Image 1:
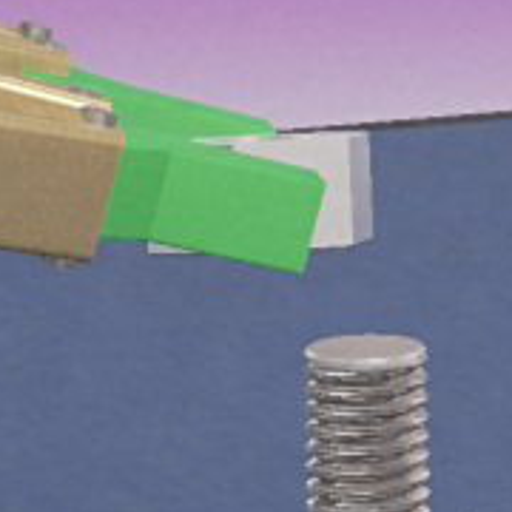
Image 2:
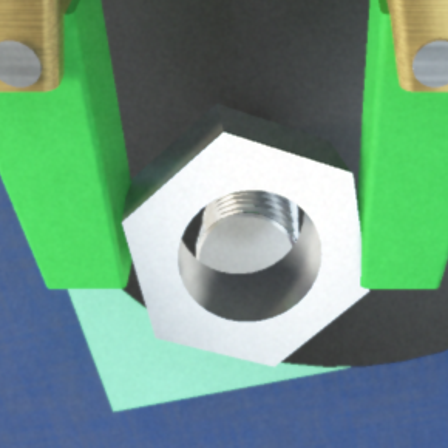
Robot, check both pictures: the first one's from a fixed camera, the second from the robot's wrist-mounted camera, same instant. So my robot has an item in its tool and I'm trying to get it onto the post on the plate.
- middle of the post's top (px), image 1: (365, 346)
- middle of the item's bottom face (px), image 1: (262, 246)
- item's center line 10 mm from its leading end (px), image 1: (258, 167)
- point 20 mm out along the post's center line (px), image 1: (362, 192)
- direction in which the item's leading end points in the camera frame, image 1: [0.04, 1.00, 0.04]
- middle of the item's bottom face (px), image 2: (240, 215)
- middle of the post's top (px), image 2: (247, 261)
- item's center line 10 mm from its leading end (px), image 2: (247, 245)
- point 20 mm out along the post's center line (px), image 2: (241, 326)
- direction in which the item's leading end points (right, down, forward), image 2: [-0.14, -0.43, 0.89]
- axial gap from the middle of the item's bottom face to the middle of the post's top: 1.37 cm
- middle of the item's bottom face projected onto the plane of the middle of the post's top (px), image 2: (245, 180)
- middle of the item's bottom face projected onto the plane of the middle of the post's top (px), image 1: (264, 353)
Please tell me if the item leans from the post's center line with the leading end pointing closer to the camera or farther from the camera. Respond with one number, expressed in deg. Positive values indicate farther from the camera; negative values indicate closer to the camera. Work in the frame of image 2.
1
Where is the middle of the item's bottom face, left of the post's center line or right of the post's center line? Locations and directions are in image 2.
left
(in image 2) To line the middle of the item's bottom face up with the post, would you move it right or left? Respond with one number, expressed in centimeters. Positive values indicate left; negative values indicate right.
-0.16
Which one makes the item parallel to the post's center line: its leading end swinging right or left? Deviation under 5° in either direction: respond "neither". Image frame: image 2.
right
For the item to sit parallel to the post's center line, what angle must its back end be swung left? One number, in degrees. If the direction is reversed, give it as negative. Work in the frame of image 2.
7
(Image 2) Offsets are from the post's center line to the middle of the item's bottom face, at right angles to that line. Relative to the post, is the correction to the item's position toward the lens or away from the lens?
Away from the lens
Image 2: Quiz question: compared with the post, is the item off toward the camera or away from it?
Toward it
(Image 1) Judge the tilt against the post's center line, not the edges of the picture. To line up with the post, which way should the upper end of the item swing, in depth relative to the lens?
Toward the lens
